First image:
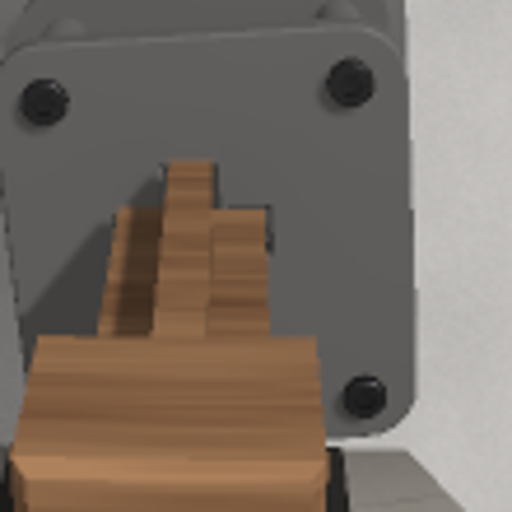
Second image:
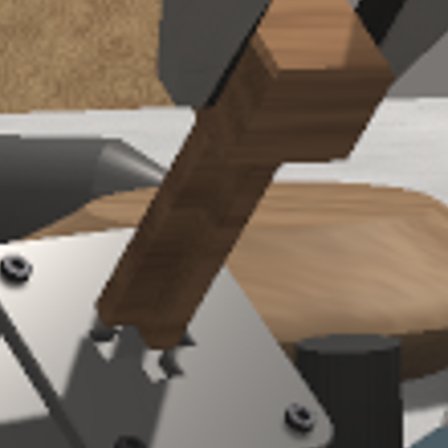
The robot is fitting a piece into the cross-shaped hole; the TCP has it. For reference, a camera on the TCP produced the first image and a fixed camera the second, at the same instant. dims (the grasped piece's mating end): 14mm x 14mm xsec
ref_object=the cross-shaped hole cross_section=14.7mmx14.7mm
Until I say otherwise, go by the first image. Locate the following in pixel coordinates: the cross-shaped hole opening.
(193, 237)
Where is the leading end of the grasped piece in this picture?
(191, 227)
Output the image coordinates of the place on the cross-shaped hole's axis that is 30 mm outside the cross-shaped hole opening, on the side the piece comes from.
(184, 388)
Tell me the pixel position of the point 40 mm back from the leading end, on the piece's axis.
(178, 450)
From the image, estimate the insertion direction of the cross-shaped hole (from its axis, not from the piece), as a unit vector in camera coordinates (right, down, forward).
[0.00, -0.24, 0.97]
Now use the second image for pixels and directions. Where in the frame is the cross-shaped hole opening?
(142, 337)
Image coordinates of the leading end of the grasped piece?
(142, 313)
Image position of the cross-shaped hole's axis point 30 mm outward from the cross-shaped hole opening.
(224, 190)
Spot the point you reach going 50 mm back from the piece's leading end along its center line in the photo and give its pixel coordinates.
(283, 61)
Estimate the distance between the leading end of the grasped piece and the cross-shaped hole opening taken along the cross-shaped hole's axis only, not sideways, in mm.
2.7 mm
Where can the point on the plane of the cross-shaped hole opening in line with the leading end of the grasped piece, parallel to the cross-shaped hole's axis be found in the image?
(135, 326)
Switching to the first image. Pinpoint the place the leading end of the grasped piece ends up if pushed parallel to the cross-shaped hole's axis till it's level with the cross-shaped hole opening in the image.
(192, 216)
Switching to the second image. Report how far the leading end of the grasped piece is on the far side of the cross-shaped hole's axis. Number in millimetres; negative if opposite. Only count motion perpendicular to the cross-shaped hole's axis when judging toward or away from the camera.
1.5
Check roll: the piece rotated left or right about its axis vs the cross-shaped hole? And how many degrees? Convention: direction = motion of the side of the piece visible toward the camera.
left, 4°
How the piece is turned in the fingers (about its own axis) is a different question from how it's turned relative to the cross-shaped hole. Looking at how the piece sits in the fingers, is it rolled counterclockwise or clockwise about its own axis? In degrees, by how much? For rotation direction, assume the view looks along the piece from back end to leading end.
0°
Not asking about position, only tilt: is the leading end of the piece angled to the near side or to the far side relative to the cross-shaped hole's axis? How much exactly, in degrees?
0°
